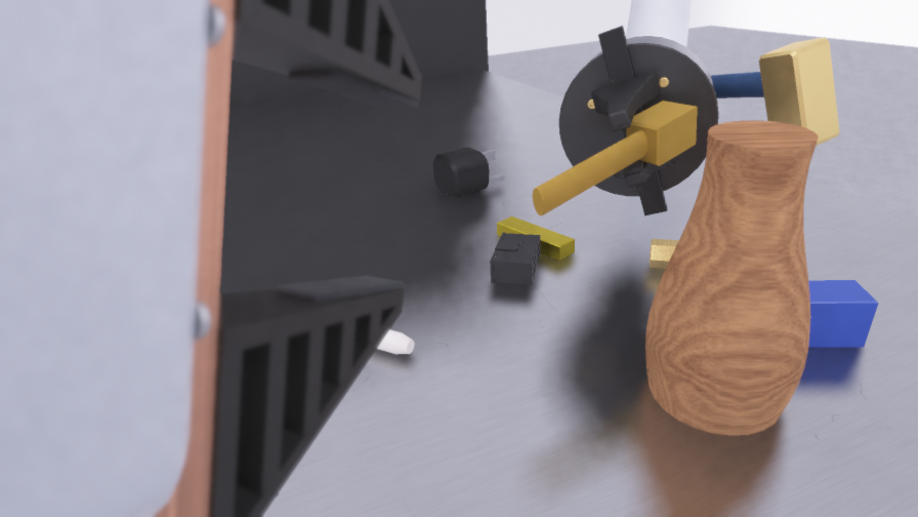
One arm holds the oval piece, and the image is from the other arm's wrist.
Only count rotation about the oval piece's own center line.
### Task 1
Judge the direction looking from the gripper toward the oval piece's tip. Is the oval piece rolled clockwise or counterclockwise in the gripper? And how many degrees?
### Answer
16° counterclockwise
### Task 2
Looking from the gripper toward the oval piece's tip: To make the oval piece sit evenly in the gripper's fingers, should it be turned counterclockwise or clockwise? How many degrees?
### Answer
16° clockwise
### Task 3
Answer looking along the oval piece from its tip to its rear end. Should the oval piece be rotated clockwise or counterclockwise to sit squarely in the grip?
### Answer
counterclockwise
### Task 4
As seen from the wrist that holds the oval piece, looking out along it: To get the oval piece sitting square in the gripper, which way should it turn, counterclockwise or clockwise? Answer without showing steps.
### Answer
clockwise
